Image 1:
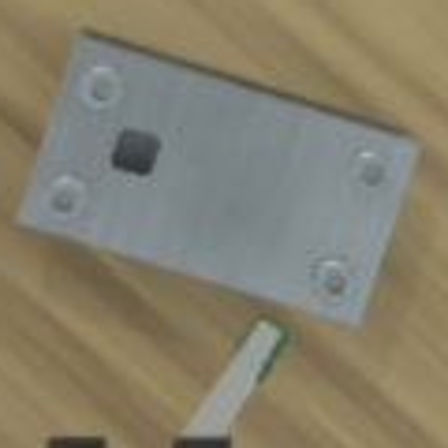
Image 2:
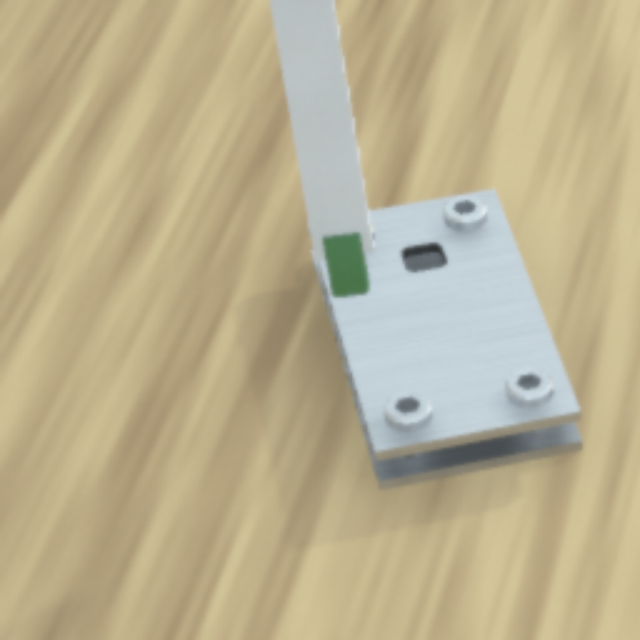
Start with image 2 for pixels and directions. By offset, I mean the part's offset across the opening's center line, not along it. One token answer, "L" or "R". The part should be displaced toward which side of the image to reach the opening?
R

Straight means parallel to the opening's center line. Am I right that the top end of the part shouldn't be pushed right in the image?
No

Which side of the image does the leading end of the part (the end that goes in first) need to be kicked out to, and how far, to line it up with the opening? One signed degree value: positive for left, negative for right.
2°

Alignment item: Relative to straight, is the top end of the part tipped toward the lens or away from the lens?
The top end is tipped 15° away from the lens.

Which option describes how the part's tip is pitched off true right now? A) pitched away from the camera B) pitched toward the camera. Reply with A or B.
B

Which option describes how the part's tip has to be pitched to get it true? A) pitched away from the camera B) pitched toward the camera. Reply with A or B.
A

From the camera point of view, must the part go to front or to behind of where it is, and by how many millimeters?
To behind, 24.8 mm

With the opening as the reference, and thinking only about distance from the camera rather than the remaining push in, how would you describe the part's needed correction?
Further from the camera
